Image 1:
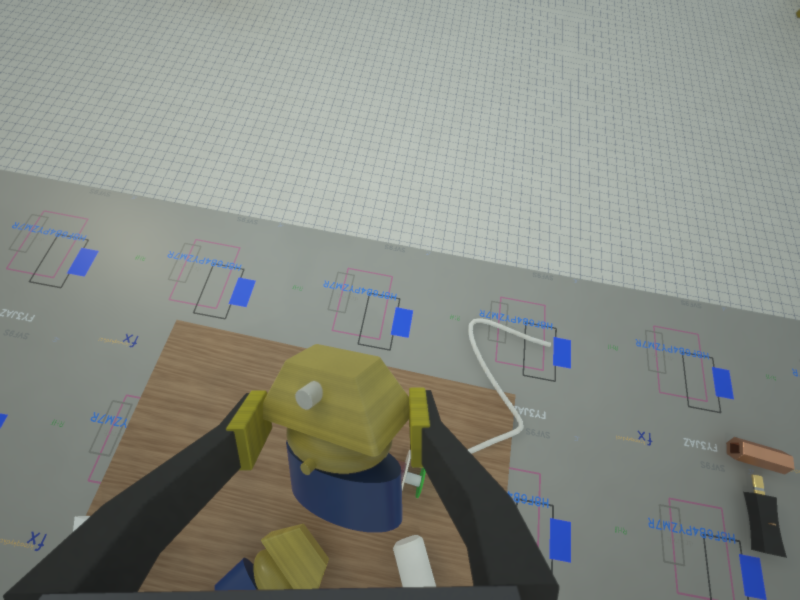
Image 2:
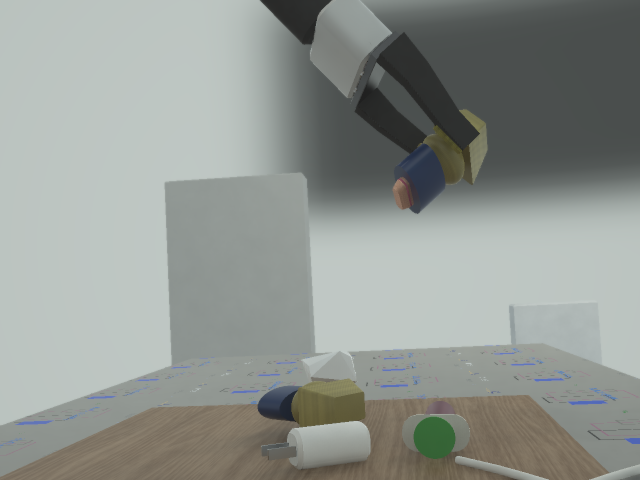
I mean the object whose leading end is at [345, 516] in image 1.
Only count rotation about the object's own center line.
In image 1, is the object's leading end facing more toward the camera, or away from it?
Away
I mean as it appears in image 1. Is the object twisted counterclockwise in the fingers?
No
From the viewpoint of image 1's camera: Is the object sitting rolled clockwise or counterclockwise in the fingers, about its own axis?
Clockwise
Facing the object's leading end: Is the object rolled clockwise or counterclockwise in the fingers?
Counterclockwise
